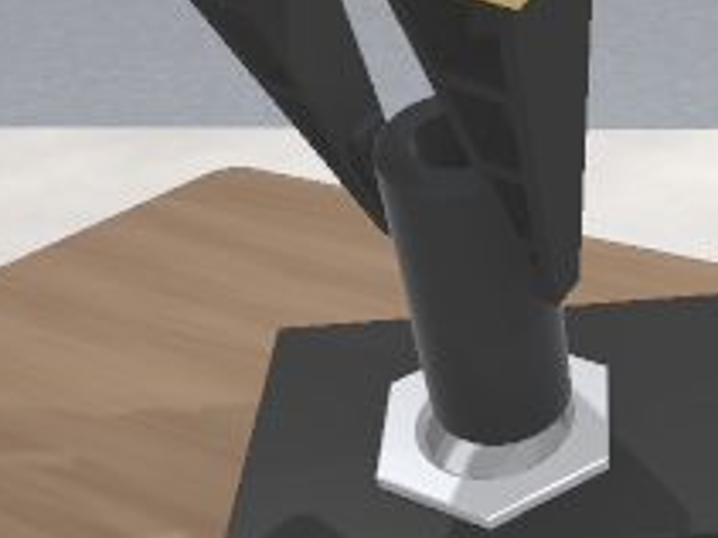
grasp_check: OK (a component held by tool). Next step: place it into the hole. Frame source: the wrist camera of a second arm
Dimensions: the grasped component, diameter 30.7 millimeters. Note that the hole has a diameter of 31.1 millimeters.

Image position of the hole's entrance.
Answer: [495, 419]

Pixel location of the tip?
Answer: [501, 390]

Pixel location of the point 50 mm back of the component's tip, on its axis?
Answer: [470, 218]

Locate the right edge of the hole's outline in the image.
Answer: [564, 403]

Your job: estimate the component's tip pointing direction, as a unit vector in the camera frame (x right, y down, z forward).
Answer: [0.02, 0.69, 0.72]

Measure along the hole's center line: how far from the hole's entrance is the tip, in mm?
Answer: 6 mm

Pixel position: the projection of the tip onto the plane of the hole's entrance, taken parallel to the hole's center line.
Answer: [505, 410]

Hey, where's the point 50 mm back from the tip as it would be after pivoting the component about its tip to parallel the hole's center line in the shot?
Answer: [461, 207]

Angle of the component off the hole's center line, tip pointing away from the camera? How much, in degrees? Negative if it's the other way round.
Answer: 4

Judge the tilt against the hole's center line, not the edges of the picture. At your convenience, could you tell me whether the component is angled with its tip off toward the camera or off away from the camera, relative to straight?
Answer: Away

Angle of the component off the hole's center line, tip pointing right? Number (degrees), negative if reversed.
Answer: -1

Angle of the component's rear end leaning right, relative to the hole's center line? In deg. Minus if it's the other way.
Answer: 1

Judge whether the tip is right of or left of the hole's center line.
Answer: Right

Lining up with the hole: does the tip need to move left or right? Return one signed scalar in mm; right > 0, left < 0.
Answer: -3

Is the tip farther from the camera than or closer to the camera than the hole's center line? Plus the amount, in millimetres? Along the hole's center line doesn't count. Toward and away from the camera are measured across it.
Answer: Farther, 2 mm

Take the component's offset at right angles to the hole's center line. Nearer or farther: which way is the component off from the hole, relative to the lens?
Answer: Farther
